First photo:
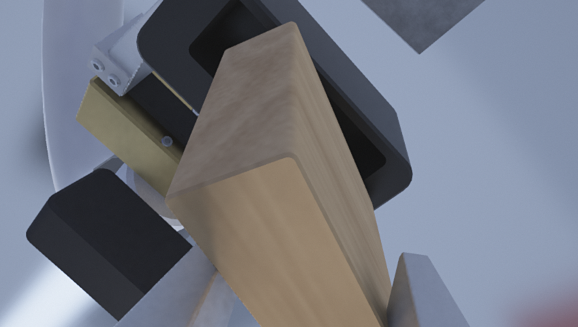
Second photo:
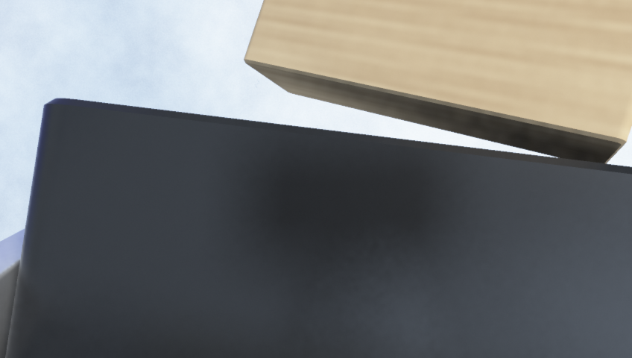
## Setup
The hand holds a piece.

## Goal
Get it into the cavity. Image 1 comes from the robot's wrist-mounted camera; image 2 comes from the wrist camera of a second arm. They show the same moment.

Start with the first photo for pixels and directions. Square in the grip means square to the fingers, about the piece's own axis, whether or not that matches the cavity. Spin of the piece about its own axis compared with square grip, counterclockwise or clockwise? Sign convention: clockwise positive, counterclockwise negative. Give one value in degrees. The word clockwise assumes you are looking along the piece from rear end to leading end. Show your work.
Across its leading end, its midline runs from (276, 148) to (337, 126)
Square in the fingers, that would run from (273, 135) to (339, 139)
So it's rolled about 27° counterclockwise
Answer: -27
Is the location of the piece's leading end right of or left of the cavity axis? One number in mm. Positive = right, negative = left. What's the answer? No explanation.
7.0
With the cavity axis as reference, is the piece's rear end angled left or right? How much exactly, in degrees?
9° right
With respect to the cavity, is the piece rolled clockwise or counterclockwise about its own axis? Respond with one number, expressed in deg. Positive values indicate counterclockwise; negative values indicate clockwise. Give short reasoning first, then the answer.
Across its leading end, its midline runs from (276, 148) to (337, 126)
Matched to the cavity, that would run from (283, 156) to (331, 116)
So it's rolled about 21° clockwise
Answer: -21
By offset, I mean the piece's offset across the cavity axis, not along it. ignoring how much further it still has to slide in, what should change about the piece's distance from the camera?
make it closer
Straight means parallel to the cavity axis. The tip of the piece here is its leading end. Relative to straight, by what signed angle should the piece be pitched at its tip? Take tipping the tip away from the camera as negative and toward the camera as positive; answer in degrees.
-6°
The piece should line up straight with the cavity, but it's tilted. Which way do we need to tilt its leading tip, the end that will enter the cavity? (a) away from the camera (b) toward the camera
a
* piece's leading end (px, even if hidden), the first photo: (306, 137)
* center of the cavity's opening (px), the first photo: (290, 107)
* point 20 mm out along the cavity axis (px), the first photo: (278, 134)
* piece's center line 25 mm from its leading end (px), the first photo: (309, 196)
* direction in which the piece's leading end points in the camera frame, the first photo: [0.01, -0.56, 0.83]
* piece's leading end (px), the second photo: (410, 111)
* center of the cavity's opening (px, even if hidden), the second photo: (357, 151)
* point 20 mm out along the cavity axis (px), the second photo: (372, 35)
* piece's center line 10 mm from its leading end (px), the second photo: (429, 55)
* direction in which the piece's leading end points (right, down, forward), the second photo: [-0.32, 0.95, -0.01]
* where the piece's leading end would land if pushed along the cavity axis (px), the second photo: (405, 157)
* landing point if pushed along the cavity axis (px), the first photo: (309, 127)
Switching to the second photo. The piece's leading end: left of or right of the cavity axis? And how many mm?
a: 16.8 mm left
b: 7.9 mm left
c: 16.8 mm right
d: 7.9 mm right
d
